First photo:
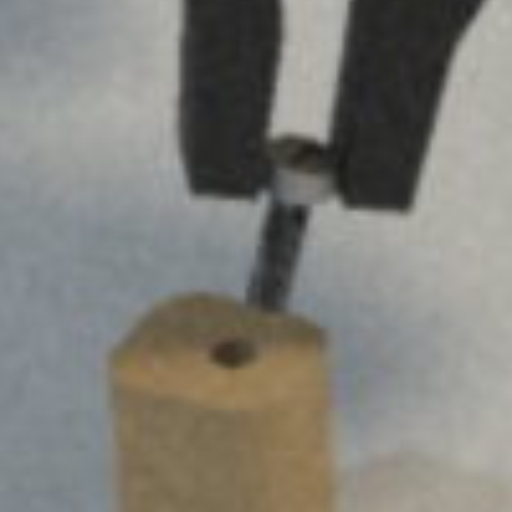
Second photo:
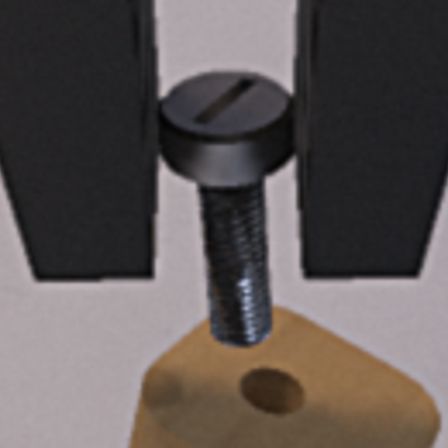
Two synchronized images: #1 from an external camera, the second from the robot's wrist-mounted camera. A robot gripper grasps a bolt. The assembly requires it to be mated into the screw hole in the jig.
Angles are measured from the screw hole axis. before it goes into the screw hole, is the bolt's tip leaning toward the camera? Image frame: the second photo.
no
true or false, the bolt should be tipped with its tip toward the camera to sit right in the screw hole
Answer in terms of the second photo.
true
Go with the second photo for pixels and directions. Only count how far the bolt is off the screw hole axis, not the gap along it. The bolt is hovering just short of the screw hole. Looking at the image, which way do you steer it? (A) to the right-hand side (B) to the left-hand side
A
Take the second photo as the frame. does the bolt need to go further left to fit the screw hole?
no
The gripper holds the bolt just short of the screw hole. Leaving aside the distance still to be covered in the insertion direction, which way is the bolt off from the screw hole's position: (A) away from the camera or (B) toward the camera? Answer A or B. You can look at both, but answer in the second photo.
B
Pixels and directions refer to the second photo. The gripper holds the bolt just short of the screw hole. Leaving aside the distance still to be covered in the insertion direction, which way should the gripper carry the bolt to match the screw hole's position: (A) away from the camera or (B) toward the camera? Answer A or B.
A
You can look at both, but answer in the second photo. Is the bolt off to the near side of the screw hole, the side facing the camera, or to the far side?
near
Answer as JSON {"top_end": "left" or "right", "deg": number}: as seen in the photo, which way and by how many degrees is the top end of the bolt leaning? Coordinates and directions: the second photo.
{"top_end": "left", "deg": 14}
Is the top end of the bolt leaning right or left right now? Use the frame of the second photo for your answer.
Left
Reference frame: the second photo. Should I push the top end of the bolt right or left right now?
Right
